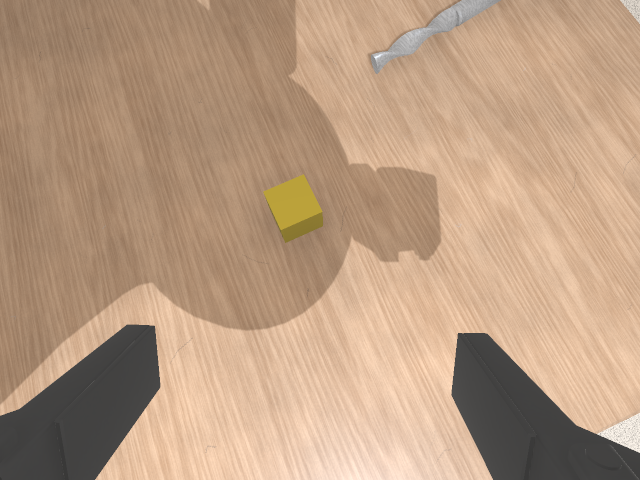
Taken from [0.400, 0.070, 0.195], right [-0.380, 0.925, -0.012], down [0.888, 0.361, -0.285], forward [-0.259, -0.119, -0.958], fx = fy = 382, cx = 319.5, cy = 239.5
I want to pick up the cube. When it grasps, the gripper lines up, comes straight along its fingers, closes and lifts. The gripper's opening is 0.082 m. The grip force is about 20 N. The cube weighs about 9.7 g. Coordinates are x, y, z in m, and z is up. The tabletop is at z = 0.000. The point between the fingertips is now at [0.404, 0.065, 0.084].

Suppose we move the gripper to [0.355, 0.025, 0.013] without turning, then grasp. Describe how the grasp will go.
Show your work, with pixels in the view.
Open fingertips: [194, 230] and [358, 233]
Their height above the table: 0.013 m
Way in: clear.
The fingers overlap it by 0.009 m from their tips.
They meet a corner or a slope.
That's too steep for friction to hold.
Answer: It slips out as the fingers close.

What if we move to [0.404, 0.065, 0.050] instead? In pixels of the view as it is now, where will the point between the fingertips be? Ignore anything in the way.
[309, 358]
